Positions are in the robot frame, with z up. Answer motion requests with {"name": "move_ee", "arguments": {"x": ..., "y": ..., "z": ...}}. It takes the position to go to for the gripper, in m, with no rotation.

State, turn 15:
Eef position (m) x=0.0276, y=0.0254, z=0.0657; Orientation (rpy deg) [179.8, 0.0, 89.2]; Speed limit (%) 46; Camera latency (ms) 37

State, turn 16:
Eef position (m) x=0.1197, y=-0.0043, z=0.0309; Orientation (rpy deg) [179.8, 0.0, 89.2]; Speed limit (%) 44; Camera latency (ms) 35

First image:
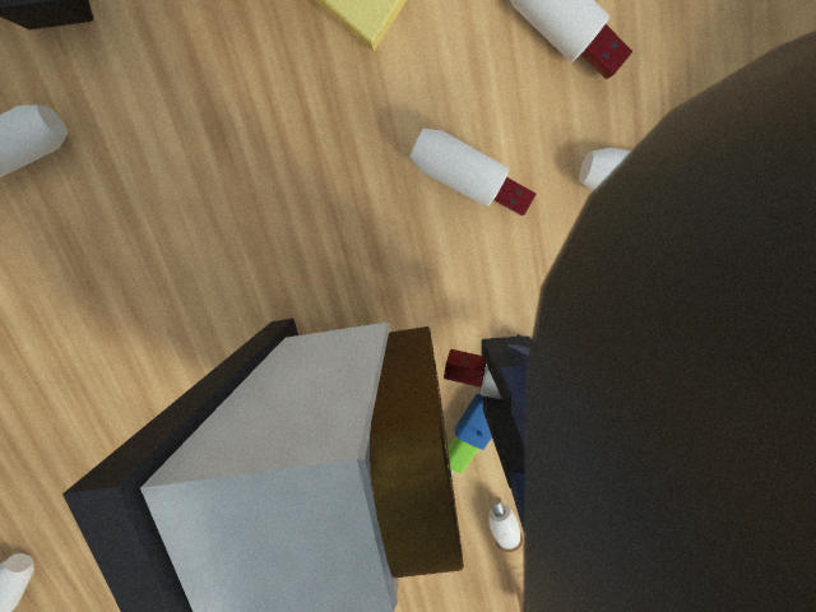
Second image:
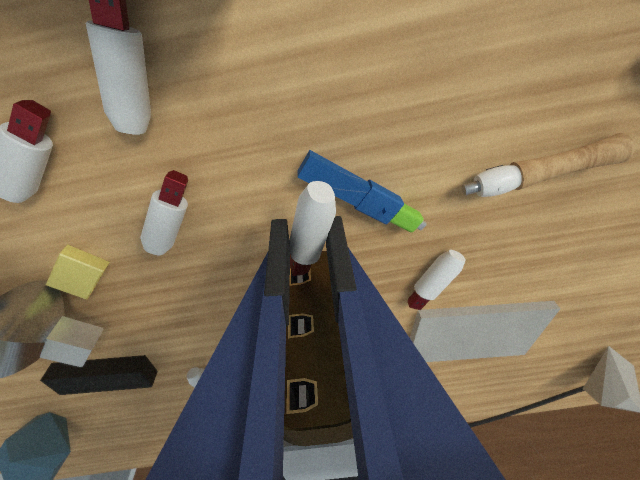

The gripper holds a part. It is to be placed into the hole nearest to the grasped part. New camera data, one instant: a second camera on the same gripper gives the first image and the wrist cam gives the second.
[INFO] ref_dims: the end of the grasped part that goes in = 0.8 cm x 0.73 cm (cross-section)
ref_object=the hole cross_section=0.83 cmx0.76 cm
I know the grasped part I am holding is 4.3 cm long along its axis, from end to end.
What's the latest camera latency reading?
35 ms
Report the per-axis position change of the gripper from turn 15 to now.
x=0.0921, y=-0.0297, z=-0.0348
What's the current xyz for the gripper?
x=0.1197, y=-0.0043, z=0.0309
